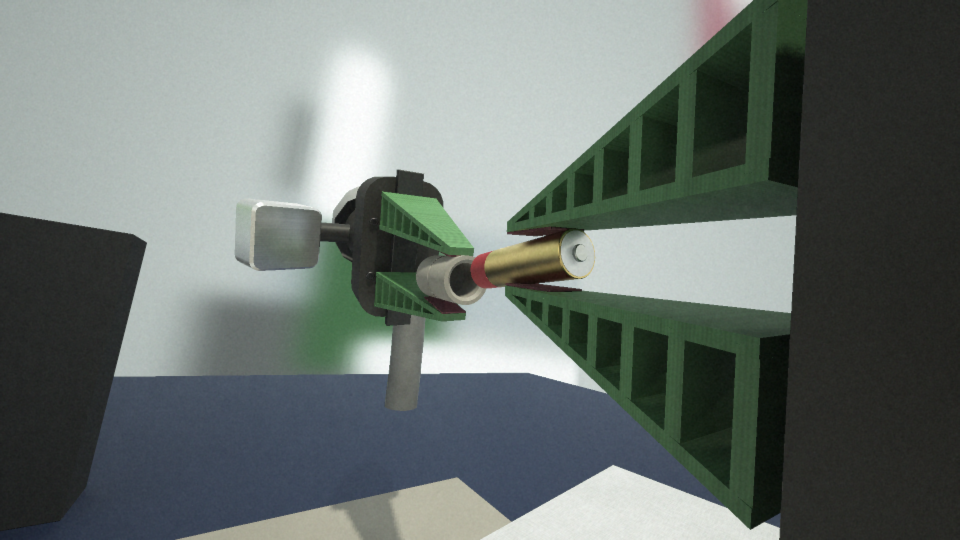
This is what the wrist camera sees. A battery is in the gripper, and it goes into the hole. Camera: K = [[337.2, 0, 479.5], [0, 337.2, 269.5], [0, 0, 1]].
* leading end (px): (485, 271)
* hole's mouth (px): (466, 280)
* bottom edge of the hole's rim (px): (465, 297)
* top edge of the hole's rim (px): (468, 262)
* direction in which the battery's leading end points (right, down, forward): [-0.50, 0.10, 0.86]
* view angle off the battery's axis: 31°
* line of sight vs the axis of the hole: 28°
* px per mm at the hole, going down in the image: 2.3
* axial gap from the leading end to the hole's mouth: 11 mm
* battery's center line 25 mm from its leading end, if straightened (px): (523, 274)
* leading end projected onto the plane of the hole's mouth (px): (472, 270)
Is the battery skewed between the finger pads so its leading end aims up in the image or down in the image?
down
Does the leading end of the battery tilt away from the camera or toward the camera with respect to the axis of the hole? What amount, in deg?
1° away
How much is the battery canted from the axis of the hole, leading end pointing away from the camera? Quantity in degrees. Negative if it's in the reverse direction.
1
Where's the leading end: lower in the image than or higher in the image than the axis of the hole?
higher
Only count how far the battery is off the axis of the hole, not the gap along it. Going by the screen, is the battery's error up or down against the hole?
The error is up on the screen.
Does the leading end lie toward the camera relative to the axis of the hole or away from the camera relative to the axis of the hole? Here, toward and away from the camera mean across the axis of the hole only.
away
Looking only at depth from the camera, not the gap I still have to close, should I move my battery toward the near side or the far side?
Toward the near side.
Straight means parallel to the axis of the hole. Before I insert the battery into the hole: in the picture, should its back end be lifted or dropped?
Dropped
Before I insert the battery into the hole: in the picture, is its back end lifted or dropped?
Lifted
